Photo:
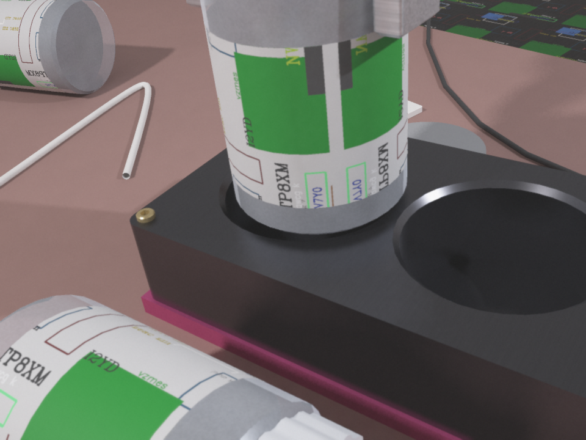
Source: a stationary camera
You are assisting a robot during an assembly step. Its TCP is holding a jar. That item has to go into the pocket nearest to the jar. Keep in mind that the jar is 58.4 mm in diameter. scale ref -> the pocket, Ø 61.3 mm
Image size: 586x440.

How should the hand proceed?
Tilt the jar's top 2° to the far side, pivoting on its bottom. Shift the jar 3.3 mm left and 4.8 mm to the far side. Then slide it straight in.
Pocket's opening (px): [310, 184]
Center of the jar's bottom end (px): [320, 184]
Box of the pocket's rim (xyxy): [224, 141, 398, 236]
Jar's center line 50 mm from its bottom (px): [308, 45]
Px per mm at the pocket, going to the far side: 1.5
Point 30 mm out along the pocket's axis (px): [302, 106]
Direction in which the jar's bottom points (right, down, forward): [0.10, 0.79, 0.60]
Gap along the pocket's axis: 2.6 mm
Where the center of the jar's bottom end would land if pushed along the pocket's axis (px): [321, 190]
